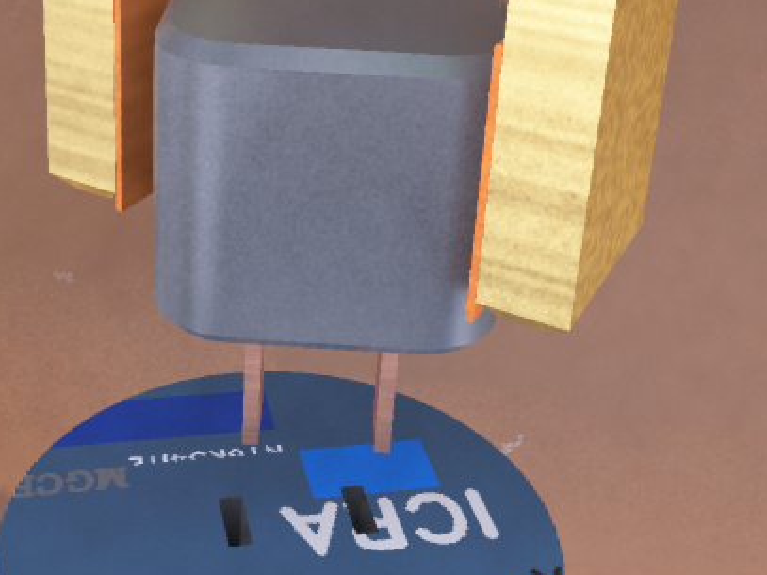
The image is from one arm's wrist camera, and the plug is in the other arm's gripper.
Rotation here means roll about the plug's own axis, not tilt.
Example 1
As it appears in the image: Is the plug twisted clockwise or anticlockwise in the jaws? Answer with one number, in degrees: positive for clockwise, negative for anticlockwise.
-26
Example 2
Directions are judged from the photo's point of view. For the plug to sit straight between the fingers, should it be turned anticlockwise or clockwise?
clockwise
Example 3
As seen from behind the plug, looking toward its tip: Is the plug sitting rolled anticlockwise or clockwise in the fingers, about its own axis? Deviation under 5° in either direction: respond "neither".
anticlockwise
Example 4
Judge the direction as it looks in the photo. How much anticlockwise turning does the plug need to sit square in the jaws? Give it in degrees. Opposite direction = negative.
-26
